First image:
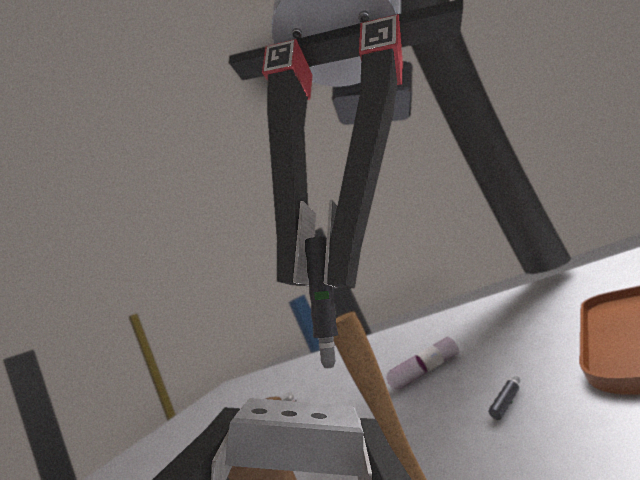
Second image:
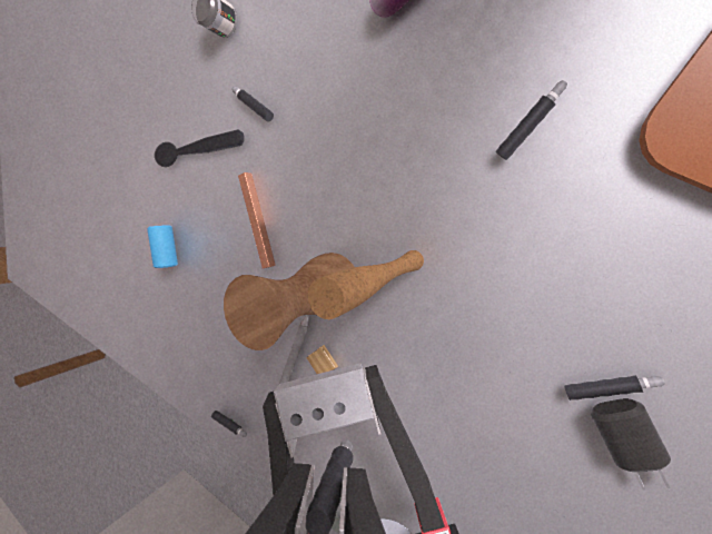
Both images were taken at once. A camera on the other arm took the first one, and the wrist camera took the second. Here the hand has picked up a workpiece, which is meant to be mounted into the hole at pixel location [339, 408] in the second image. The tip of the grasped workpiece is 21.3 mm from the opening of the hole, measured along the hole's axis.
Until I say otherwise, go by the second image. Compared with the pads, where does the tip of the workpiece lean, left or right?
right
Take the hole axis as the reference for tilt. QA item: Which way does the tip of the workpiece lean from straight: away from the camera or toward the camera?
The tip leans 4.3° toward the camera.
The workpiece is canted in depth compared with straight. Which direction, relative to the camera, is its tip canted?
Toward the camera
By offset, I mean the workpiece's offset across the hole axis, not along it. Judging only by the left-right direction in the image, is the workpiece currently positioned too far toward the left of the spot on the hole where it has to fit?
No
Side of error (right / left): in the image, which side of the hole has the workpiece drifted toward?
Right
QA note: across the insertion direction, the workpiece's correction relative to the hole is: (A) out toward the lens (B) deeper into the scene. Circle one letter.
A
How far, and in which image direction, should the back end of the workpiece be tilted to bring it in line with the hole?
9.0° to the right
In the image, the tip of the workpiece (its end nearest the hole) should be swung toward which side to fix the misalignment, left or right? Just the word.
left
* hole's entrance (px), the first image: (318,415)
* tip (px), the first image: (328,367)
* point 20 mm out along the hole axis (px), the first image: (322,365)
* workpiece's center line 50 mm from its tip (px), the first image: (316,246)
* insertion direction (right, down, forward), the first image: [-0.07, 0.97, -0.22]
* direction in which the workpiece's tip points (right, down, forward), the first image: [0.10, 0.97, -0.20]
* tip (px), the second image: (347,443)
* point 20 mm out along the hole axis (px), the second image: (337,422)
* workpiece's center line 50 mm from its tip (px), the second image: (320,517)
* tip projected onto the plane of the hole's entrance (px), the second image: (348,425)
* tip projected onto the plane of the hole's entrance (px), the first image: (325,425)
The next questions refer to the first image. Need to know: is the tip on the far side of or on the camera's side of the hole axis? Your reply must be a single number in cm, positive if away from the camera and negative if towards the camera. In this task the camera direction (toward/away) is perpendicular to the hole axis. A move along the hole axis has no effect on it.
-1.04
